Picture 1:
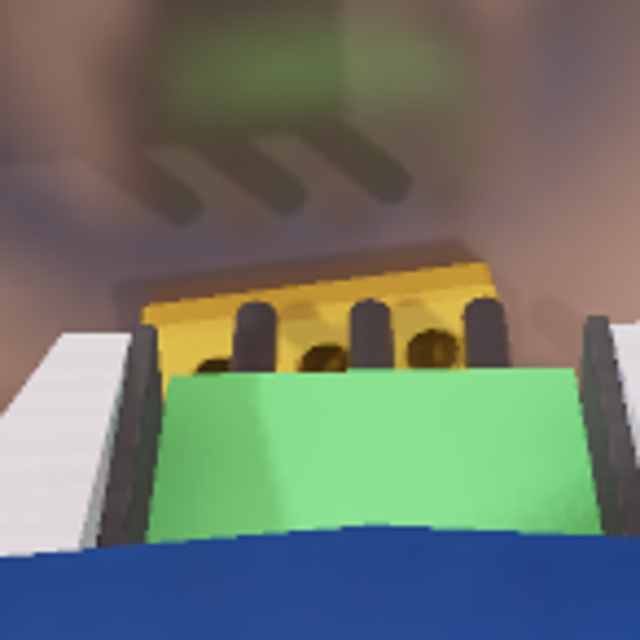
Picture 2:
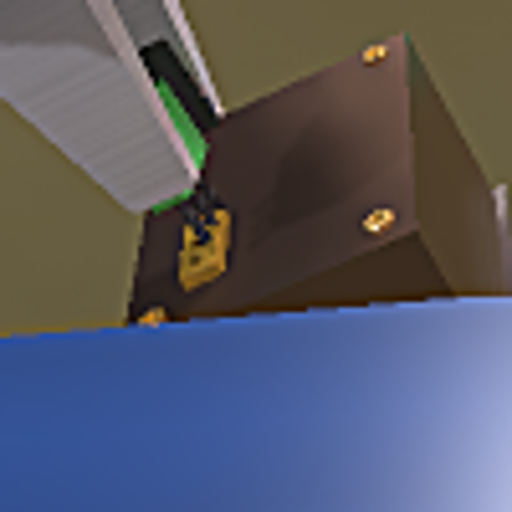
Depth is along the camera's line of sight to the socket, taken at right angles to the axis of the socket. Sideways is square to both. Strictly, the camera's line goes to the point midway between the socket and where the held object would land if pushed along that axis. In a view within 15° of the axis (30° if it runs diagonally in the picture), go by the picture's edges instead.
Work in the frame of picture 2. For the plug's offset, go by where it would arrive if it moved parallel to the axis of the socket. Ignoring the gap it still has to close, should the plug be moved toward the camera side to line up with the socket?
No

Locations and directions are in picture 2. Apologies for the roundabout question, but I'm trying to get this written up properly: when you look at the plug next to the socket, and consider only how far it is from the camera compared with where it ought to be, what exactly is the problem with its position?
It's too close to the camera

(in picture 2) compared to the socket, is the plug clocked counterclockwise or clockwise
clockwise

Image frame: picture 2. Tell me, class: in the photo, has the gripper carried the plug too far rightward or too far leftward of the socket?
It has carried it too far rightward.

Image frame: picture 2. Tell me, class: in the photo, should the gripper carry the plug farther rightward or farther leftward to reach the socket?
It should carry it farther leftward.

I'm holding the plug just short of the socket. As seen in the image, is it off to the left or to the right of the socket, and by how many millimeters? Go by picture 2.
To the right, 3.1 mm

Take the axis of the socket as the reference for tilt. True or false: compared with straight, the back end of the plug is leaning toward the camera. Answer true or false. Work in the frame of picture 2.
false
